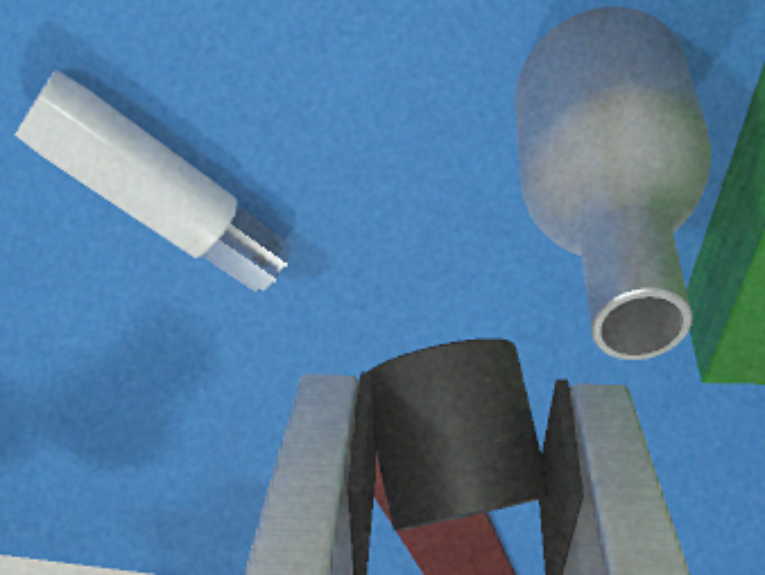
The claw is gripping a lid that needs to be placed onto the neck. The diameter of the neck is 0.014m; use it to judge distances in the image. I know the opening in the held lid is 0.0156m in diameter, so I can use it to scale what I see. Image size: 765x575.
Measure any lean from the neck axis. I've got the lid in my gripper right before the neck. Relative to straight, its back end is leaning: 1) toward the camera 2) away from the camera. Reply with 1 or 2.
2
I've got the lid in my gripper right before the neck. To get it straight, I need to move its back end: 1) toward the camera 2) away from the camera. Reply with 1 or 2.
1
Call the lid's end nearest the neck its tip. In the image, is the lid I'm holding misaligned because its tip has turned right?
No
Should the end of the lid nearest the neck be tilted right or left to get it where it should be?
right
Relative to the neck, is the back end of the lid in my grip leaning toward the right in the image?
Yes
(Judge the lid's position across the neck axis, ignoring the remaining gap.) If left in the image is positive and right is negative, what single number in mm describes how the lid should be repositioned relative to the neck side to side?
-26.7 mm
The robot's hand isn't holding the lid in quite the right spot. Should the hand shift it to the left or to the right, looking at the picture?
It should shift it to the right.
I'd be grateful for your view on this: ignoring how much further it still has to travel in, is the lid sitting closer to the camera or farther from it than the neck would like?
closer
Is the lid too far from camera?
No
